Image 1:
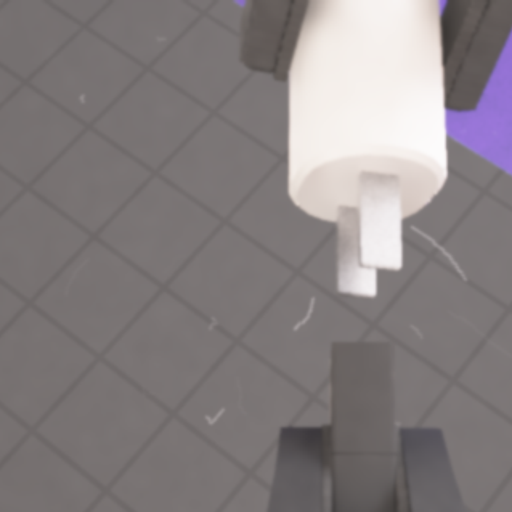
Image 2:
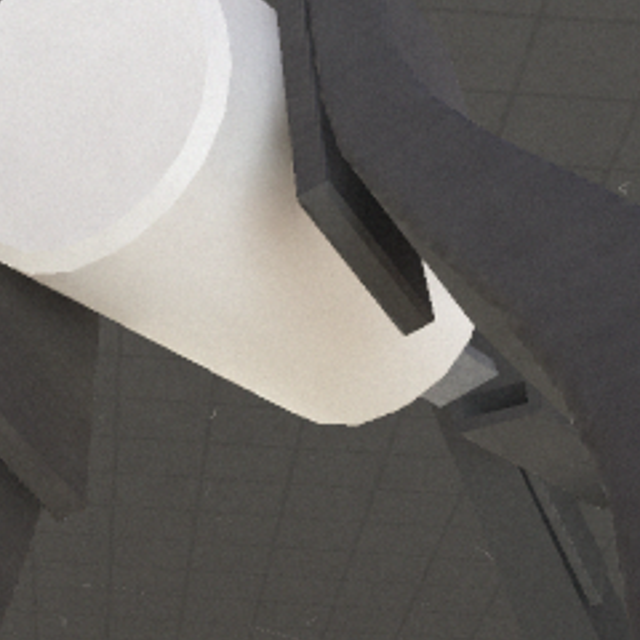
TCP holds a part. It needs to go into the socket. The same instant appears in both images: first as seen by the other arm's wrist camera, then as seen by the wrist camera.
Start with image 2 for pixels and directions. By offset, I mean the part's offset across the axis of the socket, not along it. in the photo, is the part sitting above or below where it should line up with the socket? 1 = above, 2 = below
2
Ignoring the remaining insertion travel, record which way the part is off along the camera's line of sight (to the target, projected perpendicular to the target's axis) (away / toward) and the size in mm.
Toward, 2 mm
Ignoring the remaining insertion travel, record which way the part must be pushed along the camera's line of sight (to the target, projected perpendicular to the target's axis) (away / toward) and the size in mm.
Away, 2 mm
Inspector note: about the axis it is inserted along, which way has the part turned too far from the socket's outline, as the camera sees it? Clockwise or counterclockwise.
counterclockwise
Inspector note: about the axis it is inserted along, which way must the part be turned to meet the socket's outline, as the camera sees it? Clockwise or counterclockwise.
clockwise
